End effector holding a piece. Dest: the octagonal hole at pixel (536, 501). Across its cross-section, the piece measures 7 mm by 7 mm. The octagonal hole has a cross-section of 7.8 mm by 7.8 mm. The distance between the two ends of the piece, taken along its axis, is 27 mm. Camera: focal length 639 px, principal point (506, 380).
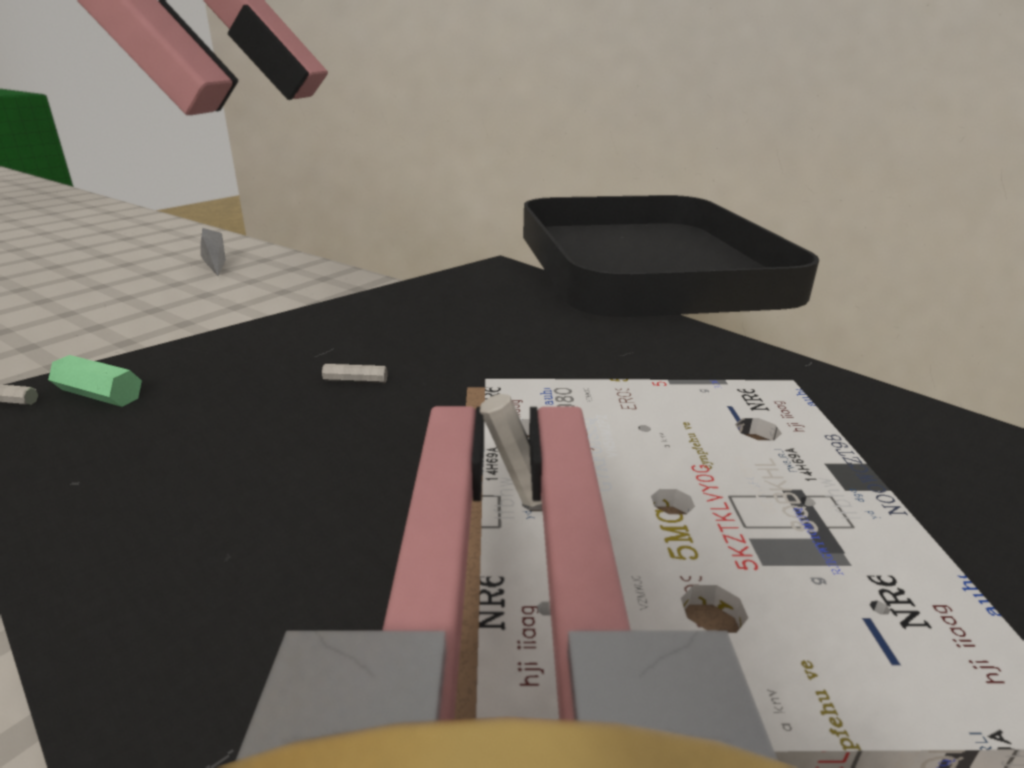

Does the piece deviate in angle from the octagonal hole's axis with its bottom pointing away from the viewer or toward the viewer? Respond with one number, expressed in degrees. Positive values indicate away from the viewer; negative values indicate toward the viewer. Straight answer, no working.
-1

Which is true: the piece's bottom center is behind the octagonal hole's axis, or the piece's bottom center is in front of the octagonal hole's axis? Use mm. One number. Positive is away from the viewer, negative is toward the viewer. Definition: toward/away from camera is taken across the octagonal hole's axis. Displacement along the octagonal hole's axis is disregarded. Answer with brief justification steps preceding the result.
Bottom at (536, 497), octagonal hole at (536, 501)
Gap along the axis ≈ 12.6 mm
Pushed straight in, it lands at (535, 537)
Its miss has a component of 36.6 px toward the viewer
Scale that way ≈ 2.57 px/mm
Offset = 36.6 / 2.57 = 14.2 mm
So: -14.2
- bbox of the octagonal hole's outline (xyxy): [521, 492, 551, 510]
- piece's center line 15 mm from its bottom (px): (514, 446)
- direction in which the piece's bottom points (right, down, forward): [0.36, 0.84, 0.40]
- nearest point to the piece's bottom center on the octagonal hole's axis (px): (538, 462)
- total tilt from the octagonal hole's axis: 22°
